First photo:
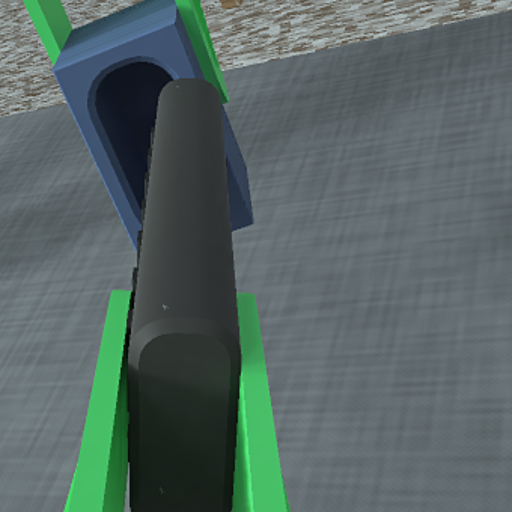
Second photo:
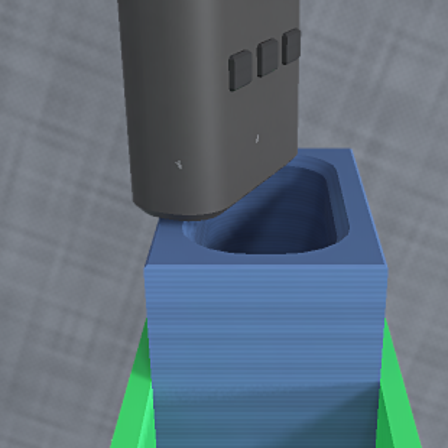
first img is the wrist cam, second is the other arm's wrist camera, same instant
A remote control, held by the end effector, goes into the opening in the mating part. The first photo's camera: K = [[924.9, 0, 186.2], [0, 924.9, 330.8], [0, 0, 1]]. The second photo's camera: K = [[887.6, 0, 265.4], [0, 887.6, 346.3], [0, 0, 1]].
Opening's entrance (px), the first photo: [157, 150]
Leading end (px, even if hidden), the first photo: [188, 153]
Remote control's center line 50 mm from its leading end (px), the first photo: [186, 257]
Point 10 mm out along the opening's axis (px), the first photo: [155, 167]
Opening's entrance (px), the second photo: [265, 196]
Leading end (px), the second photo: [221, 183]
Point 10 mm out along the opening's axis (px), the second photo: [265, 121]
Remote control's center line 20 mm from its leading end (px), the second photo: [217, 29]
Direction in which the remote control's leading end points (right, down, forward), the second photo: [0.00, 0.88, 0.48]
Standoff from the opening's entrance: 1 mm
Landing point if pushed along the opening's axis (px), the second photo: [221, 189]
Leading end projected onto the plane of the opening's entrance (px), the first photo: [188, 152]
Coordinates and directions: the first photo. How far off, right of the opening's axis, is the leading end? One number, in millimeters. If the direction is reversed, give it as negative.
7
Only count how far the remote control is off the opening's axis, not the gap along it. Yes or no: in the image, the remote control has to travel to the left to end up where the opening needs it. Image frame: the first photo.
Yes
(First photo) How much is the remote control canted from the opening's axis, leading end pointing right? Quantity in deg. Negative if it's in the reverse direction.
0
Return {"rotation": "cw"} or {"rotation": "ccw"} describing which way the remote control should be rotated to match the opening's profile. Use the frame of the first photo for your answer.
{"rotation": "ccw"}
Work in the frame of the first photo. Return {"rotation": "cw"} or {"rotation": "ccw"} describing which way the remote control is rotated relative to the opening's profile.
{"rotation": "cw"}
